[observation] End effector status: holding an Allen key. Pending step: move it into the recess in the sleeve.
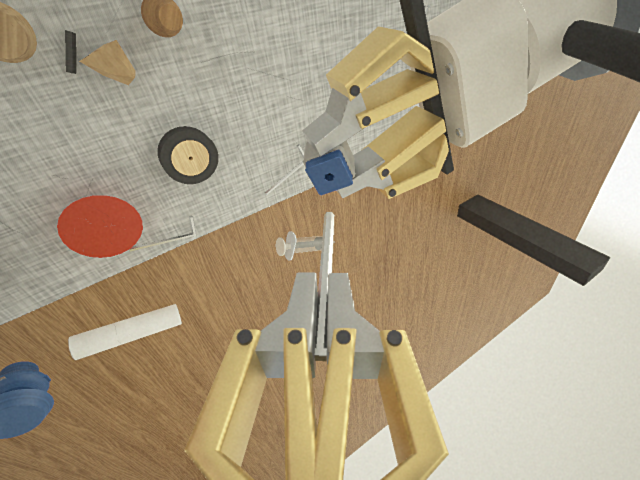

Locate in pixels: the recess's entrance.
(329, 177)
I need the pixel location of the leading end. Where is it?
(329, 214)
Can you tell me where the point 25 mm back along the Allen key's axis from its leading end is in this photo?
(326, 255)
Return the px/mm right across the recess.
2.0
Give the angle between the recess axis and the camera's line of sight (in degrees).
36°
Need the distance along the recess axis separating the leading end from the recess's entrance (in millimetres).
22 mm
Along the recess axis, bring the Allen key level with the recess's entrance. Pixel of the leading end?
(330, 186)
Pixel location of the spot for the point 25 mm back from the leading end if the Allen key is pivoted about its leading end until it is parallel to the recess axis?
(328, 255)
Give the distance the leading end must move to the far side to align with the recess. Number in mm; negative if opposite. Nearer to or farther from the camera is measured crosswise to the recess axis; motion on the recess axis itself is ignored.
-5
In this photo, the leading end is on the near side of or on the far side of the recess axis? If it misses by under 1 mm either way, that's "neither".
far side
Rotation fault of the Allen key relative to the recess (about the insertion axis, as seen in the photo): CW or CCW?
CW
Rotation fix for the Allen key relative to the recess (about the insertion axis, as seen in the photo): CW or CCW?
CCW
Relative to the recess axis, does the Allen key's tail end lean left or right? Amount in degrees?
left, 2°
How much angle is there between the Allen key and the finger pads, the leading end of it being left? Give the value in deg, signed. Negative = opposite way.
-2
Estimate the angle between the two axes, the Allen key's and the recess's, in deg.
2°
